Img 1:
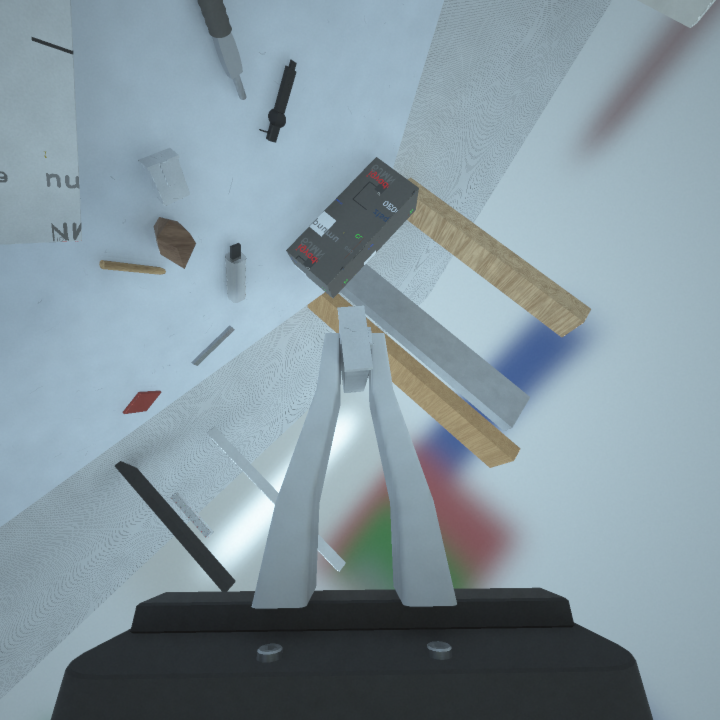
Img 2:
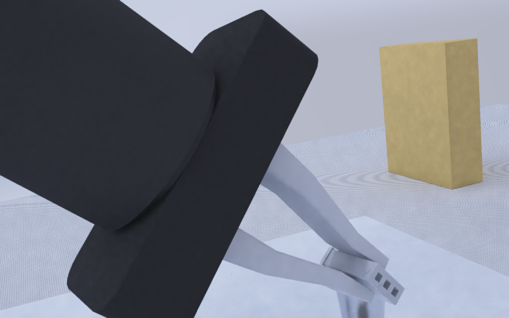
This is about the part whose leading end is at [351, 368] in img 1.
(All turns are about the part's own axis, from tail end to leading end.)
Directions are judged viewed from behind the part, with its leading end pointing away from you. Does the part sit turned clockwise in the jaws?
No
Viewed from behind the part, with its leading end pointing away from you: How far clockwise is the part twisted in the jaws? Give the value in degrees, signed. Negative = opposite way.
-6.6
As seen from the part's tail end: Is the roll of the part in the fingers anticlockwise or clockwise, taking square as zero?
Anticlockwise
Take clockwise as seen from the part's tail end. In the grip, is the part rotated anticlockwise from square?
Yes
